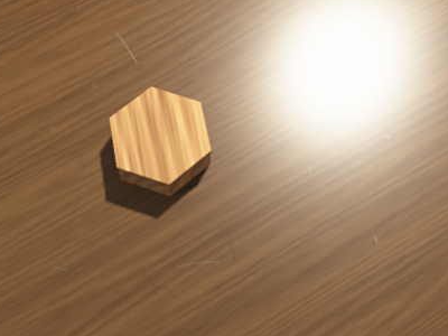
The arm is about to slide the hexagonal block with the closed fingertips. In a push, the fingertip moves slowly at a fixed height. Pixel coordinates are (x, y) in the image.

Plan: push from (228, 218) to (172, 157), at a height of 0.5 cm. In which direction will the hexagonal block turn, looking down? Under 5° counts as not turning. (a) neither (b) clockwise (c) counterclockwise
a
